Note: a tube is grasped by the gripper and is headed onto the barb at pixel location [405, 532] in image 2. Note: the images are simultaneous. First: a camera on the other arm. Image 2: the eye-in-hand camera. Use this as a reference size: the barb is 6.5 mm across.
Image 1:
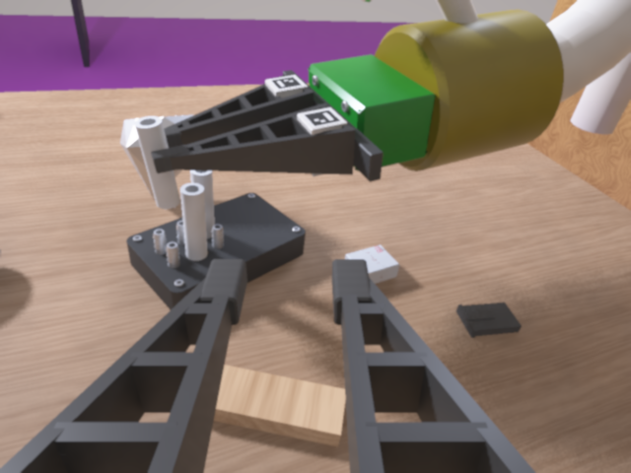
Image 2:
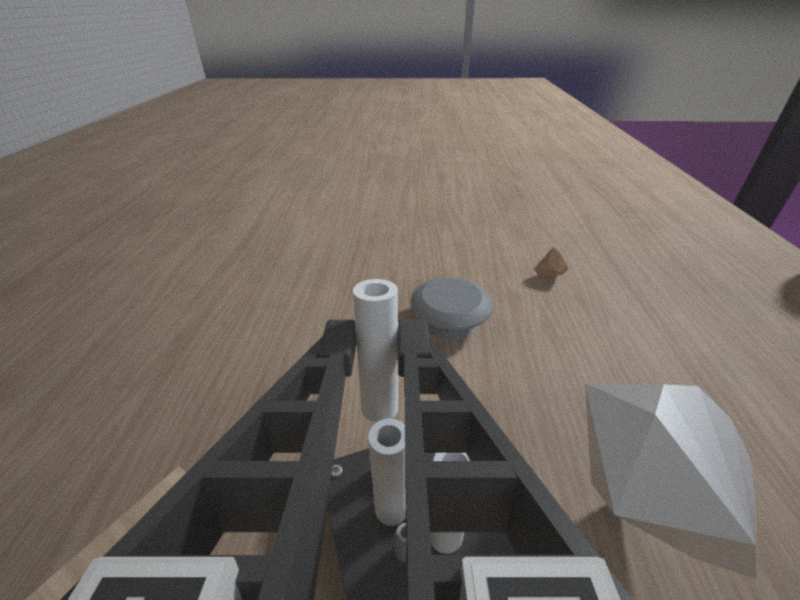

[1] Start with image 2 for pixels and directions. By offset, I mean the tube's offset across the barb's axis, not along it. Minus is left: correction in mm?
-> 7 mm
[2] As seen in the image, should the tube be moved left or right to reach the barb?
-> Right
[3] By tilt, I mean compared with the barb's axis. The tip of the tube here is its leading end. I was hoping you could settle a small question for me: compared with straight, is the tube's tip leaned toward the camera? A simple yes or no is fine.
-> Yes
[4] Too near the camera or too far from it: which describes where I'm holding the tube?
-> Too far from it.
